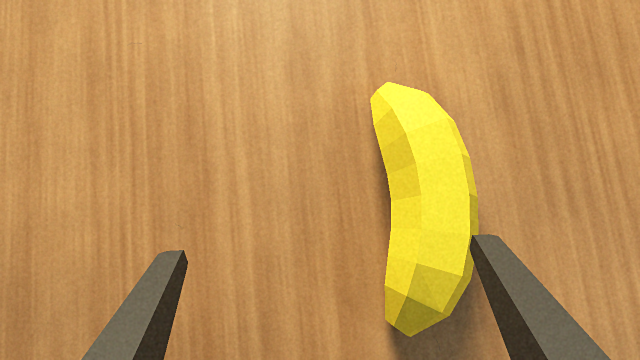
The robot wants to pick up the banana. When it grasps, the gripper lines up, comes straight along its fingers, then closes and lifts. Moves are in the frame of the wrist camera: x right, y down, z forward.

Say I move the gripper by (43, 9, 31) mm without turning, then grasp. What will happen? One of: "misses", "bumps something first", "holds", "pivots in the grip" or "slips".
misses

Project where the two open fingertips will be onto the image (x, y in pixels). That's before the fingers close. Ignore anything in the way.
(339, 265) and (561, 253)

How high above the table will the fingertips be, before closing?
39 mm

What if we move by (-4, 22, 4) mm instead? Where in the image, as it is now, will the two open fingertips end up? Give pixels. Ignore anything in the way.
(174, 331) and (449, 318)

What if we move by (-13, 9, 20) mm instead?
(166, 273) and (405, 261)

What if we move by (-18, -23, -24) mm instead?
(58, 167) and (426, 147)
